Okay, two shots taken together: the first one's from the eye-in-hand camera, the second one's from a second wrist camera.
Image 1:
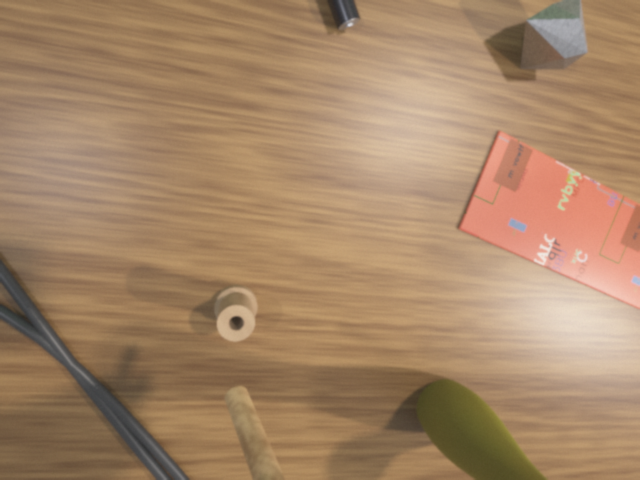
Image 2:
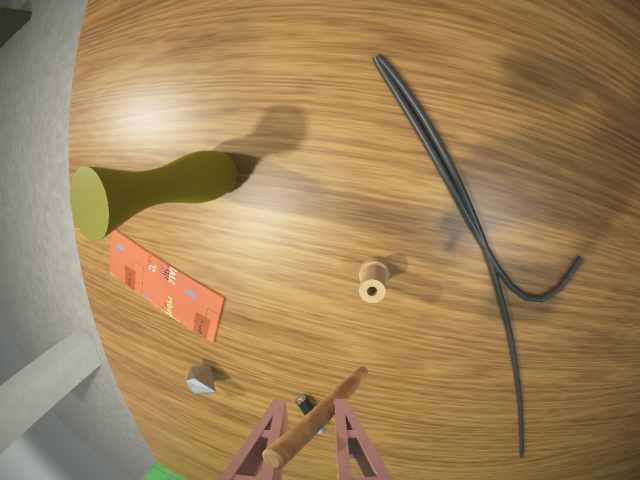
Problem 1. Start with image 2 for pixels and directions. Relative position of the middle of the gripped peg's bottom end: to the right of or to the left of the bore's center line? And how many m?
0.0003 m right
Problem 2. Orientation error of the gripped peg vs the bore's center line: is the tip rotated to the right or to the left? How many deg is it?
15.7 deg right
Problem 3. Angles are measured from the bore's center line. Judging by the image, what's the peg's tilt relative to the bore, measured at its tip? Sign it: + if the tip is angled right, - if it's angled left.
15.7°
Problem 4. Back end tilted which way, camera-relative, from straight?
Toward the camera.
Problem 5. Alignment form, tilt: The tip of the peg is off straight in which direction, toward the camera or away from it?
The tip is off straight by 18.0° away from the camera.
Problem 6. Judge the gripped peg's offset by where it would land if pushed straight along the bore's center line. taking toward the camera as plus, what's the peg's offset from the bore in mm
-2.3 mm
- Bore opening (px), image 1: [236, 323]
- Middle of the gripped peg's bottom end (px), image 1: [235, 393]
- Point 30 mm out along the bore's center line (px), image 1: [236, 354]
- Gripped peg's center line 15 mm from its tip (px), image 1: [255, 445]
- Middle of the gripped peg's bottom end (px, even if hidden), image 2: [362, 371]
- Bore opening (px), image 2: [372, 291]
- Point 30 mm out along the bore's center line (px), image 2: [368, 322]
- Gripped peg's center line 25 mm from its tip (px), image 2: [332, 402]
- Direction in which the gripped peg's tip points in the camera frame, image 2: [0.45, 0.04, 0.89]
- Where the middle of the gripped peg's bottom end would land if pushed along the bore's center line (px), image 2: [372, 295]
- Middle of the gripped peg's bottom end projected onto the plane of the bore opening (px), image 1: [235, 317]
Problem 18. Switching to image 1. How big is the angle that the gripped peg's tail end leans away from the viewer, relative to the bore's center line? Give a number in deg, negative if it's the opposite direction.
18.2
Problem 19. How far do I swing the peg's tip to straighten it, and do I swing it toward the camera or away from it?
18.2°, away from the camera
